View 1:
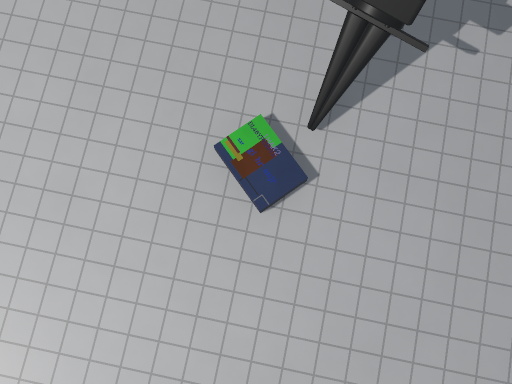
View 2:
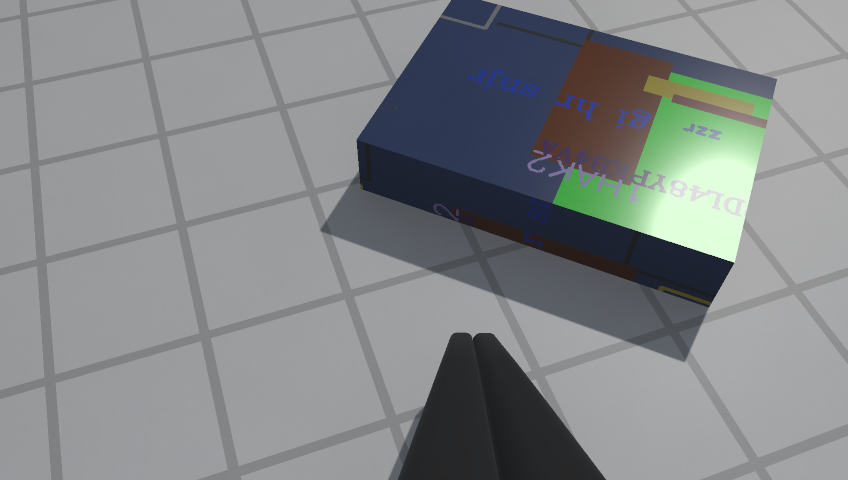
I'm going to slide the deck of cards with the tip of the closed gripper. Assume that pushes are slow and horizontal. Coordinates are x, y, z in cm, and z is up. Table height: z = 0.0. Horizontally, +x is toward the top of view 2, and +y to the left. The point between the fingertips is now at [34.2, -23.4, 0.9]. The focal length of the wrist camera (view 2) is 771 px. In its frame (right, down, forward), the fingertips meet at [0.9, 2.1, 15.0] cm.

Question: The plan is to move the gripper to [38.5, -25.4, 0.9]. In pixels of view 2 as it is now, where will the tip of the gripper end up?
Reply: [551, 181]

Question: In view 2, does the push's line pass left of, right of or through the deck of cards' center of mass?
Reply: Through it

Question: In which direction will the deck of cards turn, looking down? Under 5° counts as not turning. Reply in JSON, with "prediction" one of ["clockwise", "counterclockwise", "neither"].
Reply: {"prediction": "neither"}
